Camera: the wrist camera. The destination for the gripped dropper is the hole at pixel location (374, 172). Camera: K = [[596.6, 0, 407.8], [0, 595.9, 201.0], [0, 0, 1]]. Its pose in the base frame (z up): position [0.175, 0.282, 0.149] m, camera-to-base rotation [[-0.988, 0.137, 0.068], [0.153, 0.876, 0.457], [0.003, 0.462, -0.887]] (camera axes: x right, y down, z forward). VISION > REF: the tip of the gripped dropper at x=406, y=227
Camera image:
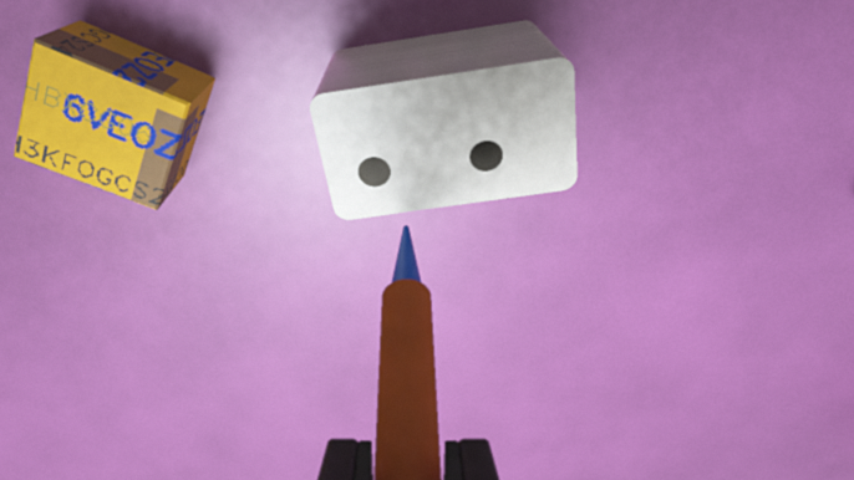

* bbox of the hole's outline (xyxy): [357, 156, 390, 187]
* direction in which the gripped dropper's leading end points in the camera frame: [-0.01, -0.57, 0.82]
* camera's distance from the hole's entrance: 12.4 cm
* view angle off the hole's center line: 25°
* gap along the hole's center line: 2.9 mm
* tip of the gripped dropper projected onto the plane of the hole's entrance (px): x=406, y=220

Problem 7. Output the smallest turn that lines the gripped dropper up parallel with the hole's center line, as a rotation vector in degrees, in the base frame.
[7, -1, 0]

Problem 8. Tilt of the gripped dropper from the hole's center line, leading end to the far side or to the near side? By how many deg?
near side, 7°

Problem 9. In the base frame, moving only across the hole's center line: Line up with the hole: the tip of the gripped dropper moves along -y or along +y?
-y

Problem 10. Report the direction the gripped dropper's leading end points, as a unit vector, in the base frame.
[-0.01, -0.12, -0.99]

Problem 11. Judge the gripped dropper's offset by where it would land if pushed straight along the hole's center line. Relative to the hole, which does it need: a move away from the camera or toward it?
toward

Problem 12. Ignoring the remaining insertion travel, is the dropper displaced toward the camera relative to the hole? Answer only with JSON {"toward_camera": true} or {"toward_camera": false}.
{"toward_camera": false}
